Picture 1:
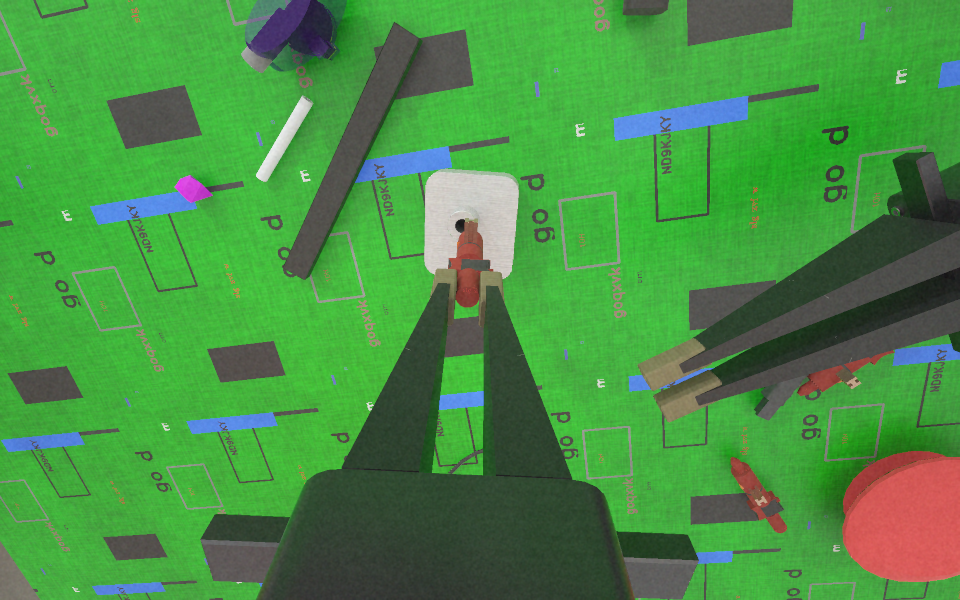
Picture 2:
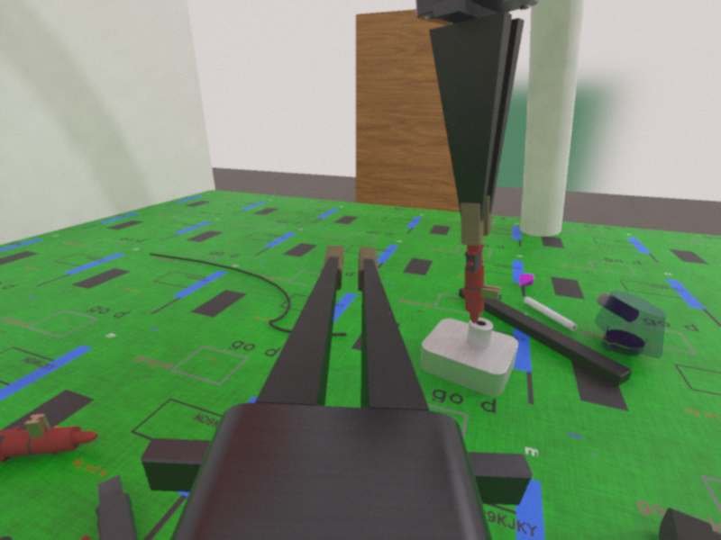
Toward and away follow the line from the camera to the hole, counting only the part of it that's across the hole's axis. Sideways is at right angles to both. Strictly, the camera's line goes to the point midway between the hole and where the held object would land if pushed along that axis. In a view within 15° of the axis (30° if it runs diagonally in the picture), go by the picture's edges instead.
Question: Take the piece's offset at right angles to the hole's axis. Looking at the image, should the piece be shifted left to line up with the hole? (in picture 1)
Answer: Yes

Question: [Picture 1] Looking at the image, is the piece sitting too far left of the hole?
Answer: No

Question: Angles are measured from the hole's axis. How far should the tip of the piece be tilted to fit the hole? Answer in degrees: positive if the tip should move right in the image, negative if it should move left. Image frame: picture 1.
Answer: +4°

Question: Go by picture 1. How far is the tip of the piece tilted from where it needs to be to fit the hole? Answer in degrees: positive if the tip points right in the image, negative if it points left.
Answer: -4°

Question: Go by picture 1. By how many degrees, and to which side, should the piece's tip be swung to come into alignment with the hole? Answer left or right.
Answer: 4 degrees, right

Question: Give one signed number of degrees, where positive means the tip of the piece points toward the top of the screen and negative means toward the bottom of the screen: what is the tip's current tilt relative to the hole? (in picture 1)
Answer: 6

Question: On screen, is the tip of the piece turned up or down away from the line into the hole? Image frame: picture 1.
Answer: up

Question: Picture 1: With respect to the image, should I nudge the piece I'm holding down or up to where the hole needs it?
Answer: up

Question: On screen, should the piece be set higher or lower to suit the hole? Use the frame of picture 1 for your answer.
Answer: higher

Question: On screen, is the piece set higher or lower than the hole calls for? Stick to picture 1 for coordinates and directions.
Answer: lower
